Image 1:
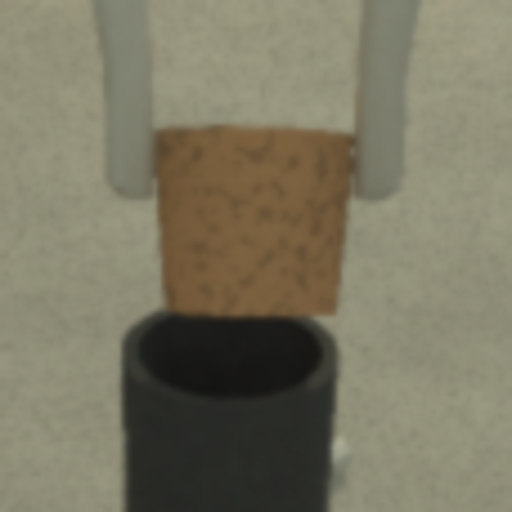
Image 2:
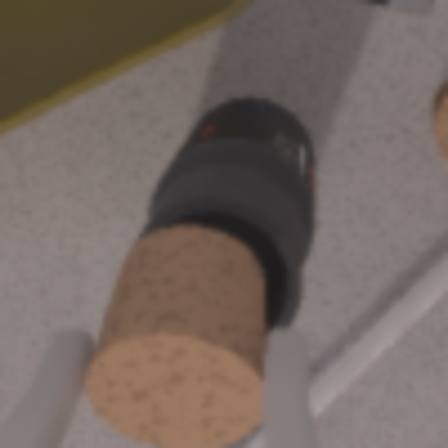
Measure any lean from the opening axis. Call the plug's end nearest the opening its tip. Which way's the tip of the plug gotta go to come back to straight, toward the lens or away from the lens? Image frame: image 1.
Away

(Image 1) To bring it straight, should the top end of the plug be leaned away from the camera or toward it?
Lean it 26 degrees toward the camera.

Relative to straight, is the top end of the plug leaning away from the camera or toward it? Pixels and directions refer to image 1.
It leans 26 degrees away from the camera.

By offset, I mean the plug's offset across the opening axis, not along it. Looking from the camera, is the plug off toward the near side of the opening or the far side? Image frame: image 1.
Near side

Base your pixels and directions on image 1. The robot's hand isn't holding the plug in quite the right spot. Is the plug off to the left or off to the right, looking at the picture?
It's off to the right.

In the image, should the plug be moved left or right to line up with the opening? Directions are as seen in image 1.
Left

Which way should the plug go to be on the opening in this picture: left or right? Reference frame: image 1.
left
